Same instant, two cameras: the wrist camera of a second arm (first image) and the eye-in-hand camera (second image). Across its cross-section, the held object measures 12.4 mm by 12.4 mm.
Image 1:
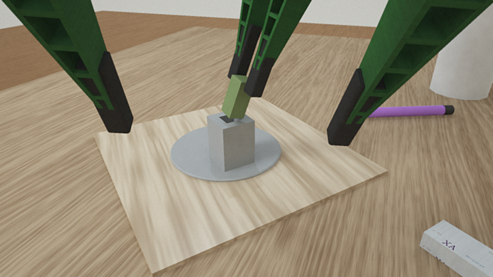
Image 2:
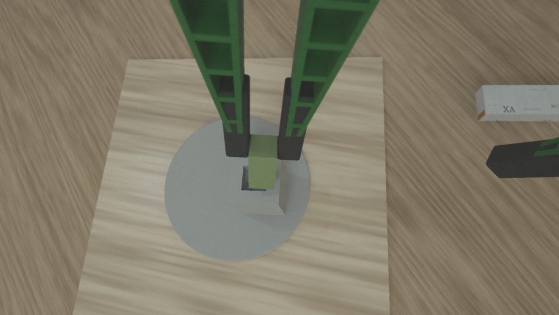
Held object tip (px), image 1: [232, 114]
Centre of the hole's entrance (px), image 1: [230, 118]
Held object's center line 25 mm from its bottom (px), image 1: [242, 83]
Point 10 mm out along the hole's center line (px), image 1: [230, 105]
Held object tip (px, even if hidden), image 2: [261, 178]
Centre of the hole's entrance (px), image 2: [254, 178]
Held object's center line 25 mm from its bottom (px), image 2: [263, 150]
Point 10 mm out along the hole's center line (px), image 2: [250, 173]
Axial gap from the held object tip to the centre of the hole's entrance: 5 mm
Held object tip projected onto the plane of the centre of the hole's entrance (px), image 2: [263, 180]
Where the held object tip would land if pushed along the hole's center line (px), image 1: [232, 120]
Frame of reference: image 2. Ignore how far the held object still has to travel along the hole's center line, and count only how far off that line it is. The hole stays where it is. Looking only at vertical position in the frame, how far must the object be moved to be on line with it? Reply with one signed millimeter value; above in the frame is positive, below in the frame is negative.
+1 mm
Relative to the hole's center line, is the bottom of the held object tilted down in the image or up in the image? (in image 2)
Down
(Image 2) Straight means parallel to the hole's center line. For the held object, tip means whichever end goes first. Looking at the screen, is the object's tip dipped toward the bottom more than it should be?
Yes
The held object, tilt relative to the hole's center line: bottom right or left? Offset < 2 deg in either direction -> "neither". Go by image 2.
Left
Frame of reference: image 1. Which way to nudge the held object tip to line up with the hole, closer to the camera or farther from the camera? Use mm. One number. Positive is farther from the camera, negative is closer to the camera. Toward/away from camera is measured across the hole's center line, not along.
5
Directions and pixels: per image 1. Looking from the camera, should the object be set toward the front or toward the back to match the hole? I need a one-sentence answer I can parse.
It should be set toward the back.
